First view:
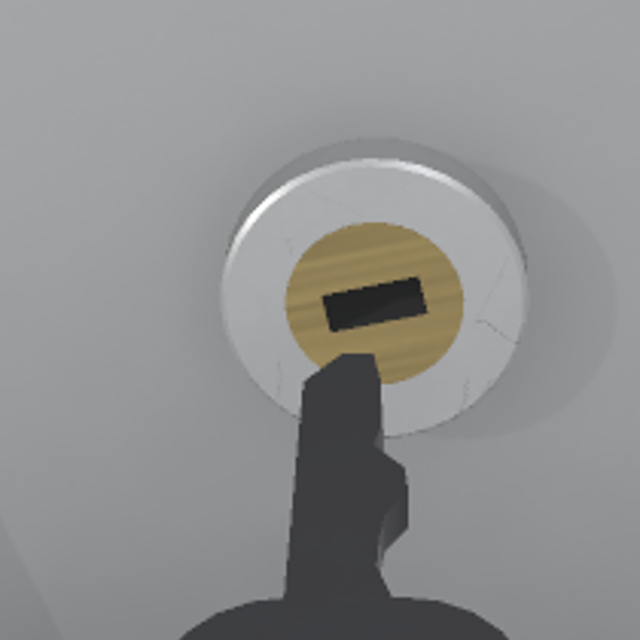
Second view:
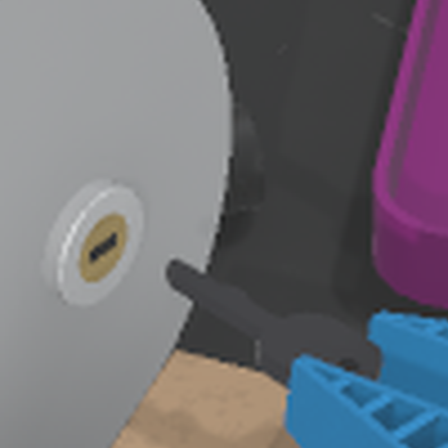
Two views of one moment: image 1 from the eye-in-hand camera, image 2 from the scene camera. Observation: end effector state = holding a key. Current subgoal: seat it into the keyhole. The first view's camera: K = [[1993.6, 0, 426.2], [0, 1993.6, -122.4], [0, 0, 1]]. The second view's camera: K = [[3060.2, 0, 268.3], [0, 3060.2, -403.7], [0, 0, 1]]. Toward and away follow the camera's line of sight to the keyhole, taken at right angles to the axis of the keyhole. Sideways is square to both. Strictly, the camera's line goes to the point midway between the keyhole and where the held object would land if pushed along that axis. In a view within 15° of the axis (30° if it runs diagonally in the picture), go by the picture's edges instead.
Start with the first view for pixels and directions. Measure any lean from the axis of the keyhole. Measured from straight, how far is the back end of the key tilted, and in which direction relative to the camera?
5°, away from the camera
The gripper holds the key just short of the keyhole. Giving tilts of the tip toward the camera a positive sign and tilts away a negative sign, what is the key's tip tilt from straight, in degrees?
+5°
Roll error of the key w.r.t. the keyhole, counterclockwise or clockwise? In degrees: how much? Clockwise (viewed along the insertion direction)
Clockwise, 12 degrees
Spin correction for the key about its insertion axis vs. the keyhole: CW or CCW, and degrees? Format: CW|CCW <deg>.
CCW 12
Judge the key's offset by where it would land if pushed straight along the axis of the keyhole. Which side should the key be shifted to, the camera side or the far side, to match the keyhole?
The far side, 3 mm.
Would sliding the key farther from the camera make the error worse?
No
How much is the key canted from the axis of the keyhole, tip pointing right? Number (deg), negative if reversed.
-1
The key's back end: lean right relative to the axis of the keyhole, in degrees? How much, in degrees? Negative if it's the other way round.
1
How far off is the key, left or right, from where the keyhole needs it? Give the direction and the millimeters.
1 mm left
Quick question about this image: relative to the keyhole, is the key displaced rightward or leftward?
It's displaced leftward.
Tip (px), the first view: [358, 370]
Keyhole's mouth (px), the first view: [374, 304]
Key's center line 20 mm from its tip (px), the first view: [347, 589]
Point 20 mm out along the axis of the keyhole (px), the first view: [366, 461]
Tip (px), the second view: [170, 266]
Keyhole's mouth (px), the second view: [103, 247]
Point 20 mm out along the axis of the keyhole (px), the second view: [194, 294]
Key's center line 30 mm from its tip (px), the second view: [311, 352]
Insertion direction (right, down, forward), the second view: [-0.78, -0.27, 0.56]
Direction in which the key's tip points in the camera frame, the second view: [-0.77, -0.35, 0.53]
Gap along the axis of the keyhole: 15 mm
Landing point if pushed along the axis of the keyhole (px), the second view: [103, 232]
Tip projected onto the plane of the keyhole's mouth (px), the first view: [365, 263]
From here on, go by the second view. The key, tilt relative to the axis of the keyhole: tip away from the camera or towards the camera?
Towards
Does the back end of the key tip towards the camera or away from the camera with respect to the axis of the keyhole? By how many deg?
Away, 3 degrees
